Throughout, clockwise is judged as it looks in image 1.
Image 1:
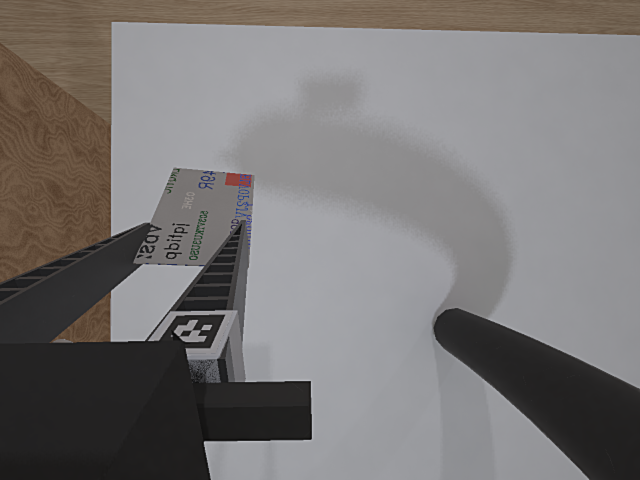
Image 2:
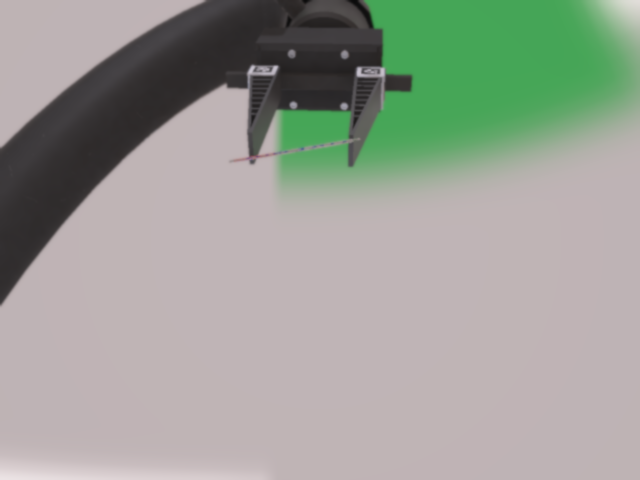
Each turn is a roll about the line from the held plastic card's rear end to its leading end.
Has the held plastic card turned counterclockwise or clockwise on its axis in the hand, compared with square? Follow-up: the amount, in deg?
Clockwise, 11 degrees
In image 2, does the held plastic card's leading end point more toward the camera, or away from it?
Toward
